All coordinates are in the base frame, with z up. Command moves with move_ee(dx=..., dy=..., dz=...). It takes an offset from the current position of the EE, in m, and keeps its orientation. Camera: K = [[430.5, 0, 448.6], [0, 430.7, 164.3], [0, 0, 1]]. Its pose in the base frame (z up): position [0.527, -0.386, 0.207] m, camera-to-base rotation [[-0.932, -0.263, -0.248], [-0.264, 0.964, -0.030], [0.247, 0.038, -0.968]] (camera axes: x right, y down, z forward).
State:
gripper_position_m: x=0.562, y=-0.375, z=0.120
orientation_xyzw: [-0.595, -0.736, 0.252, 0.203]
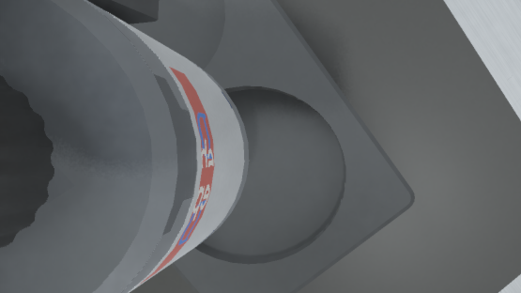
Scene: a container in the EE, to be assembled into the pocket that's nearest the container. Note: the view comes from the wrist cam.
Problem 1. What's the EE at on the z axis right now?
0.120
